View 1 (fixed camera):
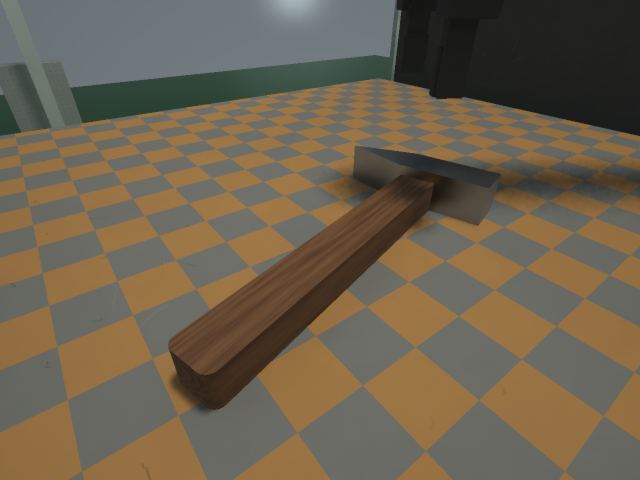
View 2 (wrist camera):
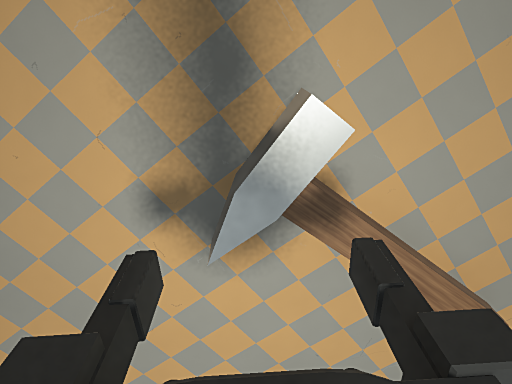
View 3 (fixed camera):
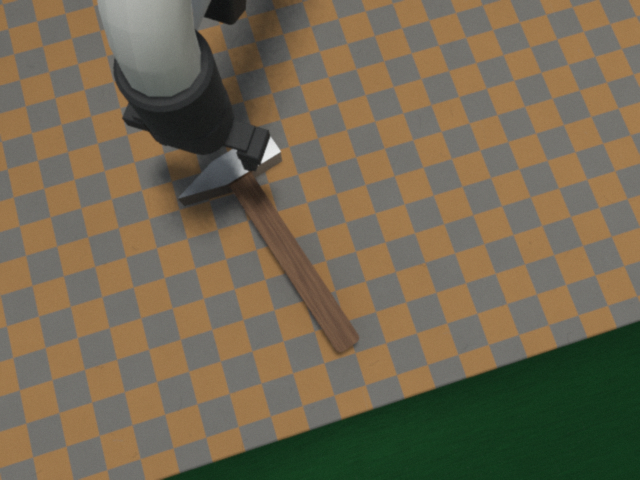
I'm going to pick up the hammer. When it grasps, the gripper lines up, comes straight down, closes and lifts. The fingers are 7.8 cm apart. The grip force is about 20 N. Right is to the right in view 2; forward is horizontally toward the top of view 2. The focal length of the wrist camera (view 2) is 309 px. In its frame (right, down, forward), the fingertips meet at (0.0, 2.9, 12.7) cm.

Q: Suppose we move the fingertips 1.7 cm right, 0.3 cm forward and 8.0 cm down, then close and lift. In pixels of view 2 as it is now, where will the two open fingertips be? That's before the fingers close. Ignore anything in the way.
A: (217, 185) and (338, 178)

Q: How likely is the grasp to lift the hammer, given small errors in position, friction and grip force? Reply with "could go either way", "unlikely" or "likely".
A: could go either way

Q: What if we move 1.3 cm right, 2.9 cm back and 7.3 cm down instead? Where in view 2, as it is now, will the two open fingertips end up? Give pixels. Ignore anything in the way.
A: (212, 232) and (328, 225)
